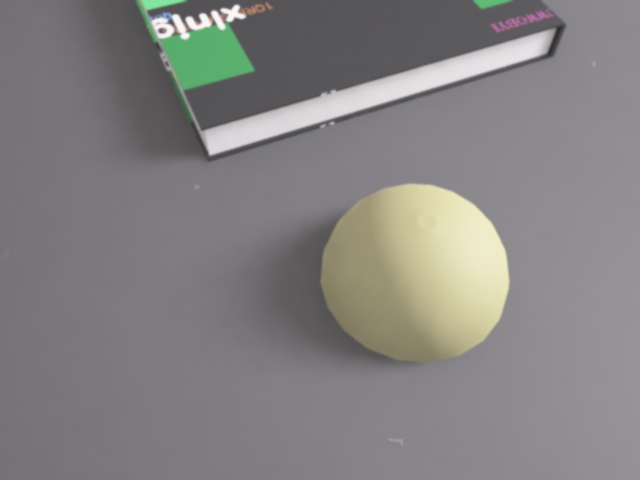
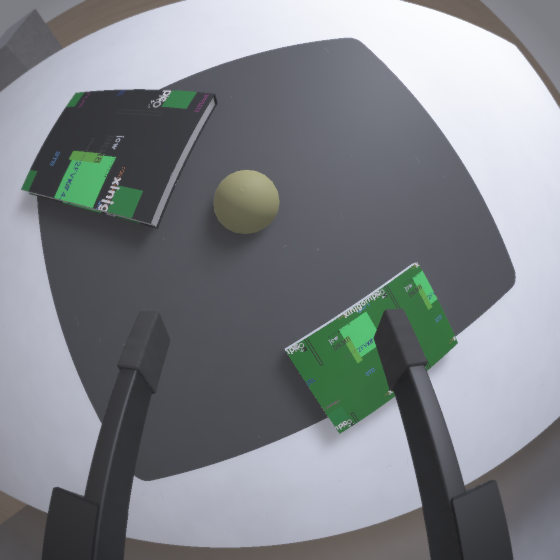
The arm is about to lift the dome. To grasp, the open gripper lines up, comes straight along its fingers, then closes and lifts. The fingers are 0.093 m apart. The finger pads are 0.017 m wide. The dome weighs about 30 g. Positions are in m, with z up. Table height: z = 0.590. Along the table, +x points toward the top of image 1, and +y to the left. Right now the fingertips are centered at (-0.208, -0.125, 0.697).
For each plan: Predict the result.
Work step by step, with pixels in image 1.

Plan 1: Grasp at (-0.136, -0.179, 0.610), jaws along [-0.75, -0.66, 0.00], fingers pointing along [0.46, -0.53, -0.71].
Open fingertips: (293, 173) and (534, 392)
Their height above the table: 0.020 m
Way in: clear.
The fingers overlap it by 0.007 m from their tips.
They meet a corner or a slope.
That's too steep for friction to hold.
Answer: It slips out of the fingers as they lift.
